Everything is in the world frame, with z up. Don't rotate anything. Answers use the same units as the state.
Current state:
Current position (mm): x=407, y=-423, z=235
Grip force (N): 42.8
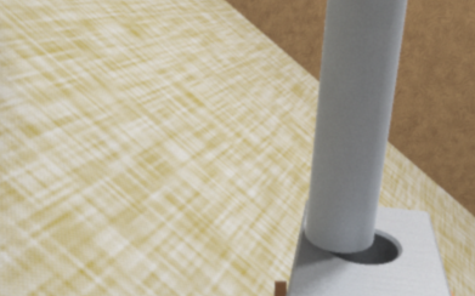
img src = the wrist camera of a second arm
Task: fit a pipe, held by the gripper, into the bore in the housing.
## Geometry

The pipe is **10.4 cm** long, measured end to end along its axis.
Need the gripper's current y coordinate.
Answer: -423
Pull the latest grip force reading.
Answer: 42.8 N
